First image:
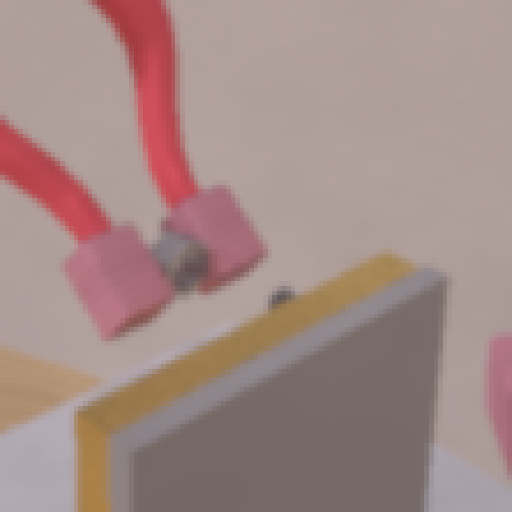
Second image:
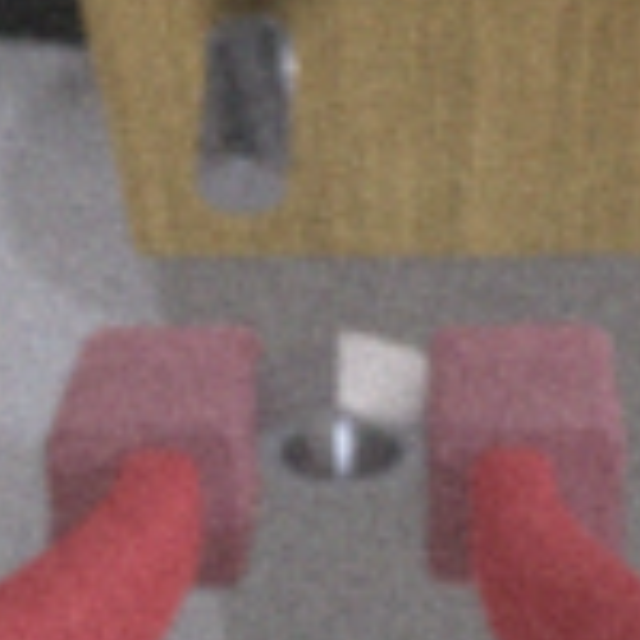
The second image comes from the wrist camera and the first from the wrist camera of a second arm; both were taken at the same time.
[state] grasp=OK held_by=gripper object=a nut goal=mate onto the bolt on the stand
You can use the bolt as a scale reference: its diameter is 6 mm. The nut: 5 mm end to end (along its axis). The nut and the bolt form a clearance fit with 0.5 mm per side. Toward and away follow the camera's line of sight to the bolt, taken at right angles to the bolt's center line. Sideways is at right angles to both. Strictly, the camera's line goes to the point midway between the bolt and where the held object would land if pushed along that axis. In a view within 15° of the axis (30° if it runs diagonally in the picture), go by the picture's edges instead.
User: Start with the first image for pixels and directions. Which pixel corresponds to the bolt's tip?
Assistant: (278, 302)
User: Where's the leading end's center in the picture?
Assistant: (188, 270)
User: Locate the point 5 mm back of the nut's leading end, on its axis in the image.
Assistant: (167, 259)
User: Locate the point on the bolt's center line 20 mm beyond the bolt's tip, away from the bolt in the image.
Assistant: (194, 255)
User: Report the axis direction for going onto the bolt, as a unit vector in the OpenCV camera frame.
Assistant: [0.71, 0.31, -0.63]
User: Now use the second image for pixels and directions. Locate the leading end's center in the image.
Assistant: (341, 374)
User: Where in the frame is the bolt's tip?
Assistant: (242, 190)
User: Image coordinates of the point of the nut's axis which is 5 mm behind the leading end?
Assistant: (342, 452)
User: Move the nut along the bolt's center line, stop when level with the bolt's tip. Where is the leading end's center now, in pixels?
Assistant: (347, 170)
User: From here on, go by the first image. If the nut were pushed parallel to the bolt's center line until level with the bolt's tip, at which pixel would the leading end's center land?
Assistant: (249, 305)
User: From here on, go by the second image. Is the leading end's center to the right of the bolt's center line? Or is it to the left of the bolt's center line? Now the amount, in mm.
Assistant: Right, 6.5 mm
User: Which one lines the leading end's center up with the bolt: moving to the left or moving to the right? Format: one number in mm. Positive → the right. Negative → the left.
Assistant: -6.5
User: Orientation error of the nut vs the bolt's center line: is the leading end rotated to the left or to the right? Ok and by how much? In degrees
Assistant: Left, 2°
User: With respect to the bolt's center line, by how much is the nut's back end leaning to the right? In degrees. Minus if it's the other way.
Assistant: 2
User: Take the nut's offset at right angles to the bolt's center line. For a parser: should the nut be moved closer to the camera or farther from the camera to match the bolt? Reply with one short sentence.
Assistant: It should be moved farther from the camera.
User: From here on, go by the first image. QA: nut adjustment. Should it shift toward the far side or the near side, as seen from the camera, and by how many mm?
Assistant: Far side, 6.5 mm
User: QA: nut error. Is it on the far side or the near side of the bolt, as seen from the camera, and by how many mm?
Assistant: Near side, 6.5 mm
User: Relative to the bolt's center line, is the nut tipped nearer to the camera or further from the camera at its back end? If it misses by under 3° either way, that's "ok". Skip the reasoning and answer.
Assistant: ok
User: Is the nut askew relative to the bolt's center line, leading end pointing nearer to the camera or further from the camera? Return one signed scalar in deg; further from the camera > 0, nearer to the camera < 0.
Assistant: 1
